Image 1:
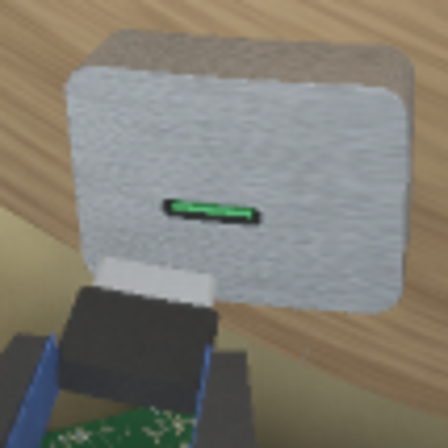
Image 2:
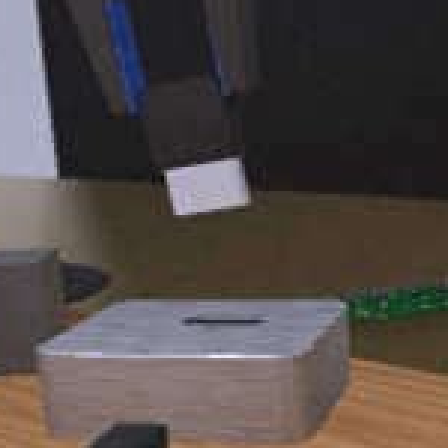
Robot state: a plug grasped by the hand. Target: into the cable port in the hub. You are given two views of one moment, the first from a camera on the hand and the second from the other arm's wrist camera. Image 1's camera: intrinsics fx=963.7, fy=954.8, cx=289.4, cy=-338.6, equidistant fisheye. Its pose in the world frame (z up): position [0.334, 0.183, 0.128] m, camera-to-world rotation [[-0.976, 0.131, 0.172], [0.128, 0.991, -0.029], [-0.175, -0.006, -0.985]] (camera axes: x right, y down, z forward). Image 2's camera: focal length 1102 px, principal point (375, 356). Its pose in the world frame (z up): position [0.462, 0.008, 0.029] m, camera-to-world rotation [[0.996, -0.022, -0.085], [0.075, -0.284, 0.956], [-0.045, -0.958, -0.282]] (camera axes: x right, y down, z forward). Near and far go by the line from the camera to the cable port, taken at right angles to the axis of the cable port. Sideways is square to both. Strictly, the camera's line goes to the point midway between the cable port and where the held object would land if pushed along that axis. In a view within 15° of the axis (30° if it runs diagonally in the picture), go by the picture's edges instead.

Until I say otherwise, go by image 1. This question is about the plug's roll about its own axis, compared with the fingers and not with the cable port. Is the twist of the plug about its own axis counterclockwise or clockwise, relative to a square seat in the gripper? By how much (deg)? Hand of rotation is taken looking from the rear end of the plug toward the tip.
9 degrees clockwise
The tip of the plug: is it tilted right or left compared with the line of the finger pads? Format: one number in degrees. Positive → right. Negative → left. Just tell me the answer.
0
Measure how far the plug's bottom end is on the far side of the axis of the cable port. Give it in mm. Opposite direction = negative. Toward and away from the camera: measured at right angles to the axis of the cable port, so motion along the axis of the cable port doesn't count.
-3.6
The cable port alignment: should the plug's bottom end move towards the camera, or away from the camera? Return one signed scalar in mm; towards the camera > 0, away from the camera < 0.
-3.6
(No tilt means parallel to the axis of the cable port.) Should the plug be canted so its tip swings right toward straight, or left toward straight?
Right
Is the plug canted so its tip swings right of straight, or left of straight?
Left
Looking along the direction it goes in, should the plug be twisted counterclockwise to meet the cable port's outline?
Yes.
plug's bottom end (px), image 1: (157, 274)
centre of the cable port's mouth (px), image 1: (210, 212)
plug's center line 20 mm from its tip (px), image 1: (140, 340)
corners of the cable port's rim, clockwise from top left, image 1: (159, 197), (262, 208), (262, 227), (161, 215)
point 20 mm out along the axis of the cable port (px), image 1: (184, 263)
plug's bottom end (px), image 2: (212, 209)
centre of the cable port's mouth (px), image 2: (222, 321)
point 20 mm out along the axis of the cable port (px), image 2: (215, 247)
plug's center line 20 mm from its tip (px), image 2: (194, 131)
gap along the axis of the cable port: 30.8 mm
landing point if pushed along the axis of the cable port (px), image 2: (222, 325)
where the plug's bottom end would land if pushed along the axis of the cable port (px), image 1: (201, 193)
